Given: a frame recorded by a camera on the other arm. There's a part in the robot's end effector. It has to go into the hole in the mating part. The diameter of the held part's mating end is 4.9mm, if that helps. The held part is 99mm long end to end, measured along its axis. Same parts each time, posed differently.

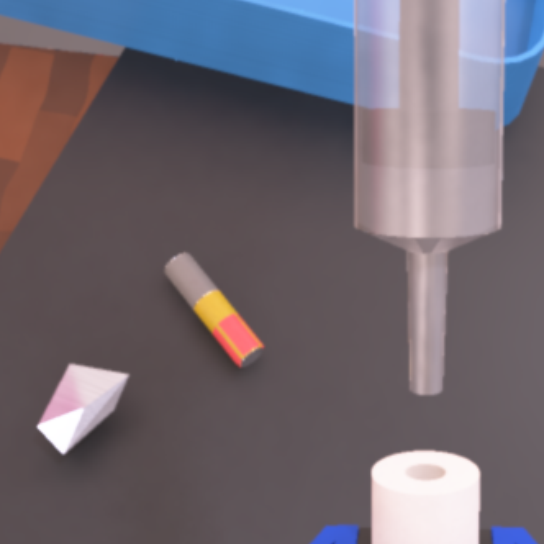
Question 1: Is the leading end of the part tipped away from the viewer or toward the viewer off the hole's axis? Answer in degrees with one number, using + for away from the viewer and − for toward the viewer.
0
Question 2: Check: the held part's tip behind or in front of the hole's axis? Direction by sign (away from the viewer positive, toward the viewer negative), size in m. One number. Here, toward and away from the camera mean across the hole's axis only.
0.000
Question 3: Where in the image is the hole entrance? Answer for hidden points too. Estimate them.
(425, 472)
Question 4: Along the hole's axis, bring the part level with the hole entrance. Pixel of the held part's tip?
(425, 472)
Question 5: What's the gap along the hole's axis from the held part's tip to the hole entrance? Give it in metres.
0.011 m

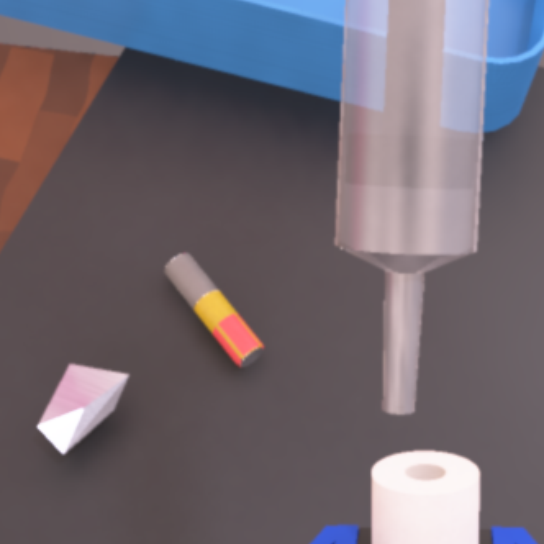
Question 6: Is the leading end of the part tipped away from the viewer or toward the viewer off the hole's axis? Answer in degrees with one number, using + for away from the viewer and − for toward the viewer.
-5
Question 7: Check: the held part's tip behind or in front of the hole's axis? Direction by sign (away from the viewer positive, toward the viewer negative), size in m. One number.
0.002
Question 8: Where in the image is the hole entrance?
(425, 472)
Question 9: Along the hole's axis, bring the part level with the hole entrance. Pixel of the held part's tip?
(398, 465)
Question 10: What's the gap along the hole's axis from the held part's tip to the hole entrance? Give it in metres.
0.007 m

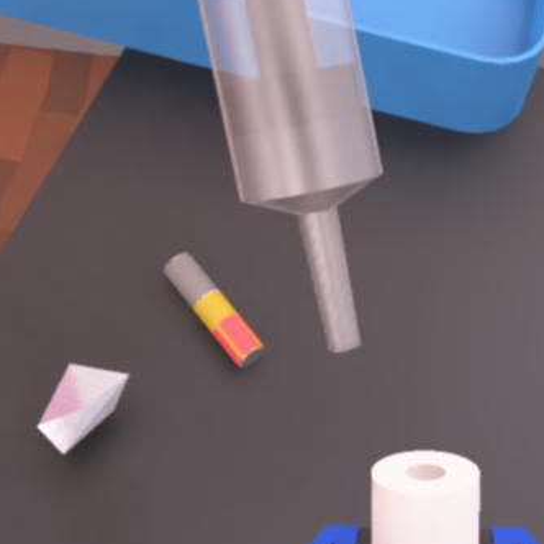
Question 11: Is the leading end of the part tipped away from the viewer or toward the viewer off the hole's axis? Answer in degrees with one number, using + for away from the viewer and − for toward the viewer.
-2
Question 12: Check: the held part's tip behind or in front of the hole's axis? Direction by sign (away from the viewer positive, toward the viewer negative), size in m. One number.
0.003
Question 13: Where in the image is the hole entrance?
(425, 472)
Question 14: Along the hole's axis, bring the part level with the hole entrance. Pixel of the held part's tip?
(345, 463)
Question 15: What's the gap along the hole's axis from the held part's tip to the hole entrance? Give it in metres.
0.015 m

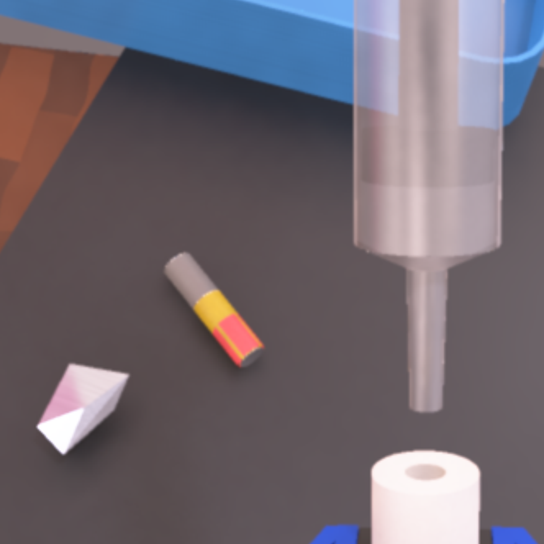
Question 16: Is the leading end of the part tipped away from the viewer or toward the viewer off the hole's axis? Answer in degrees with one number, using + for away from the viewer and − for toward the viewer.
0
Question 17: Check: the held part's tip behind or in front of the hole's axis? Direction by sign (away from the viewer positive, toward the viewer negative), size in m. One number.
0.000
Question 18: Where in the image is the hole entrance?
(425, 472)
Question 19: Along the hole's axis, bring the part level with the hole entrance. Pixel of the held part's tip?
(425, 472)
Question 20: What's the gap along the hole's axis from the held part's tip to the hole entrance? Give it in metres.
0.008 m

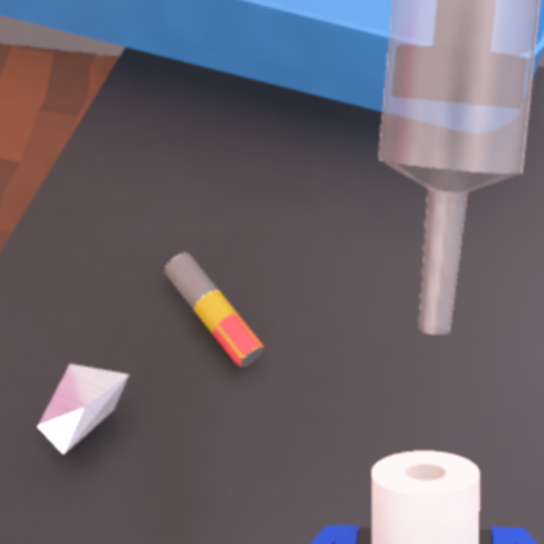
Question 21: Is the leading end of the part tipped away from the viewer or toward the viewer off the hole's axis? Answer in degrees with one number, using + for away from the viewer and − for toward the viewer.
-3
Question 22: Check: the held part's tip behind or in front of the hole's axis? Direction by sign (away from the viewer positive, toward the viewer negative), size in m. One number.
0.002
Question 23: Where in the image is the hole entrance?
(425, 472)
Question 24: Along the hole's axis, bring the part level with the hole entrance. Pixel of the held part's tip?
(432, 467)
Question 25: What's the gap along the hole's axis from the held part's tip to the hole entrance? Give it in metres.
0.018 m

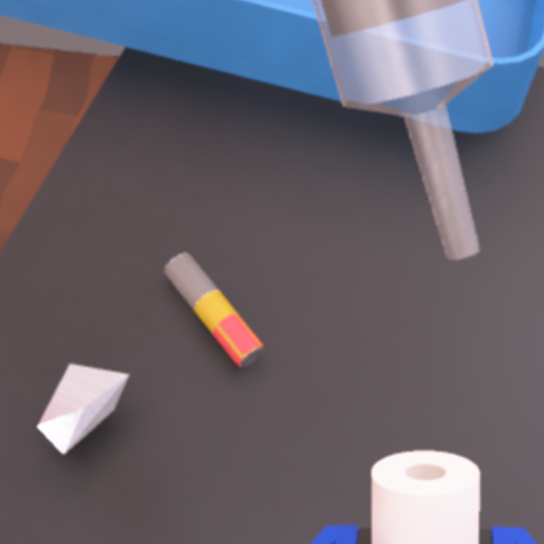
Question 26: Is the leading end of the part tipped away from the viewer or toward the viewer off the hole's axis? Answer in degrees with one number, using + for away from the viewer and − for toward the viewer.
5
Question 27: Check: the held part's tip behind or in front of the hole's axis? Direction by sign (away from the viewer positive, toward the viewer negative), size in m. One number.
-0.004
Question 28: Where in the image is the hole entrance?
(425, 472)
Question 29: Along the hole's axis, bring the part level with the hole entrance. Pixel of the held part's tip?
(460, 484)
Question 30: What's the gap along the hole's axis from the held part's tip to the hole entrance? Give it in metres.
0.028 m

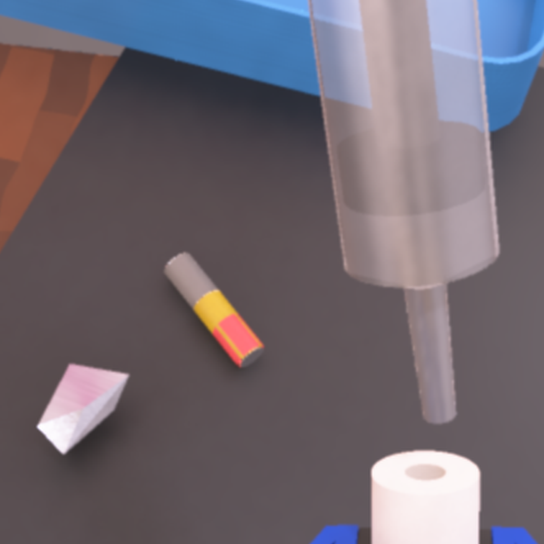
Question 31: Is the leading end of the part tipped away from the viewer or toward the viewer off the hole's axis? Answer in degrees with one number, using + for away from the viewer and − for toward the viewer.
10
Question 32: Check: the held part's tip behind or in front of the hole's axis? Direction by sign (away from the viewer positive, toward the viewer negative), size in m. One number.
-0.004
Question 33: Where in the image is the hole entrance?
(425, 472)
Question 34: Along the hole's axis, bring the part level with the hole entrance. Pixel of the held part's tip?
(438, 484)
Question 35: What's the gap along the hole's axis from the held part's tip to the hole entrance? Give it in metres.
0.009 m

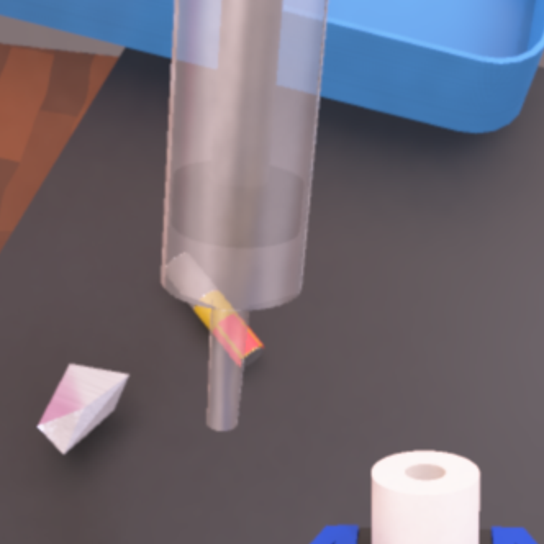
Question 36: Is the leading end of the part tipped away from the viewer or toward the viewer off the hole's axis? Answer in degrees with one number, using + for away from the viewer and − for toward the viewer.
10
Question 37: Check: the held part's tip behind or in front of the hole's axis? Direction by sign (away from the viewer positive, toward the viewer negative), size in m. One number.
0.012
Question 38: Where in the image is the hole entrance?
(425, 472)
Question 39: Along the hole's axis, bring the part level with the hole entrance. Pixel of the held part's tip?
(222, 441)
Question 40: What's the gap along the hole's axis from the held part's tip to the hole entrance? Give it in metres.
0.003 m
